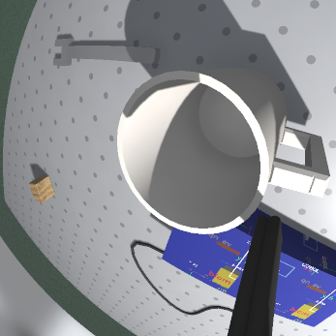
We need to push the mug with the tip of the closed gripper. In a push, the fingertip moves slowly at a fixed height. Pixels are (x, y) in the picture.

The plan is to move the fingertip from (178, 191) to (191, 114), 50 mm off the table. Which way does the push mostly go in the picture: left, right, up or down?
up

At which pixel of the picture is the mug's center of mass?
(231, 130)

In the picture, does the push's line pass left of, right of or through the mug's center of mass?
Left of it

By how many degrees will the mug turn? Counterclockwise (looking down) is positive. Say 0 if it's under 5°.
-43
